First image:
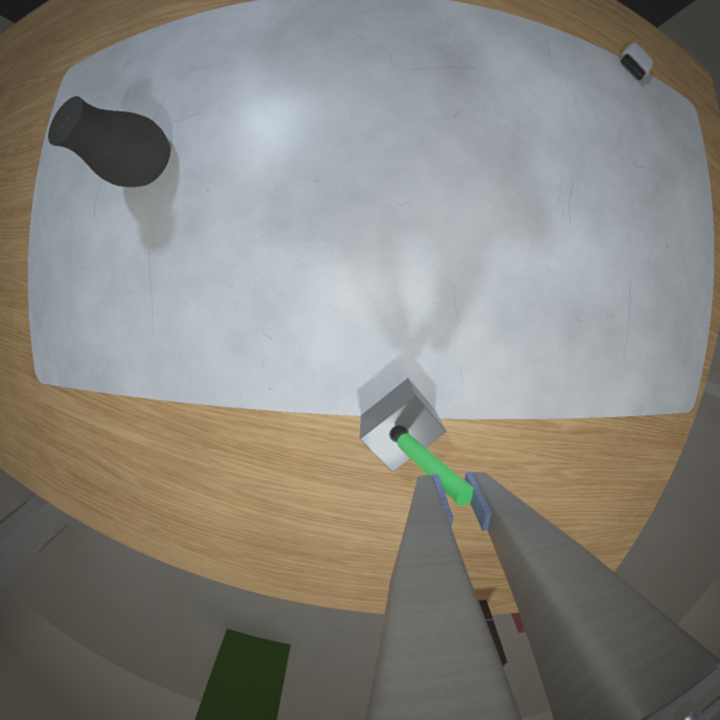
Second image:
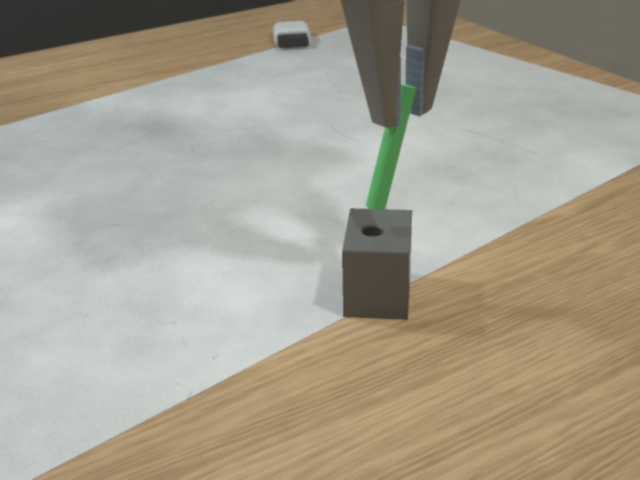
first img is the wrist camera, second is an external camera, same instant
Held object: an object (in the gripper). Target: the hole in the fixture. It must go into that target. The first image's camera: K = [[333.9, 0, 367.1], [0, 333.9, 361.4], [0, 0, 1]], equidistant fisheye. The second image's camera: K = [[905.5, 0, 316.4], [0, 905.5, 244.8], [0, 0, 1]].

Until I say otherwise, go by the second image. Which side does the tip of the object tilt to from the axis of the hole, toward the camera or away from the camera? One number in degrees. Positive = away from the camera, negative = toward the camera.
-15
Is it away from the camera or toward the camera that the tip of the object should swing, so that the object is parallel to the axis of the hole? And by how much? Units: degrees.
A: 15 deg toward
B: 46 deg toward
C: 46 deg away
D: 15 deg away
D
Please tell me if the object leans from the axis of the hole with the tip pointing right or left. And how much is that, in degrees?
Left, 14 deg
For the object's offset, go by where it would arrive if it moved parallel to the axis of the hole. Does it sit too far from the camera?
Yes.
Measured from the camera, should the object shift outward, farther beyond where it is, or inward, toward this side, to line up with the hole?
Inward
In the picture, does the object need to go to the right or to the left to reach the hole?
It needs to go to the left.
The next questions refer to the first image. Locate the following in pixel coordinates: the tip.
(405, 441)
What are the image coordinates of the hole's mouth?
(399, 434)
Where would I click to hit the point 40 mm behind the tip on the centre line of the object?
(459, 490)
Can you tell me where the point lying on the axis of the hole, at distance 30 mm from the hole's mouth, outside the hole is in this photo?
(406, 469)
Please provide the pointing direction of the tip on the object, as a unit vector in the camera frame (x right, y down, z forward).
[-0.35, -0.20, 0.92]
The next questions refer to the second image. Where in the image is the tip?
(375, 207)
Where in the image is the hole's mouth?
(372, 230)
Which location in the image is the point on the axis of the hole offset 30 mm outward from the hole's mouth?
(372, 153)
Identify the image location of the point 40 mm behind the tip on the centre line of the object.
(403, 96)
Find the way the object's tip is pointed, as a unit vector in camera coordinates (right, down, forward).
[-0.22, 0.94, 0.27]
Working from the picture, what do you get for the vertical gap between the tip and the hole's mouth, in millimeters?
8.2 mm
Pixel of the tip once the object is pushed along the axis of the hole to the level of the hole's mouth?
(375, 228)
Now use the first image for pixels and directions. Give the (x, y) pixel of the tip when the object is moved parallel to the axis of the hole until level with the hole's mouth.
(403, 433)
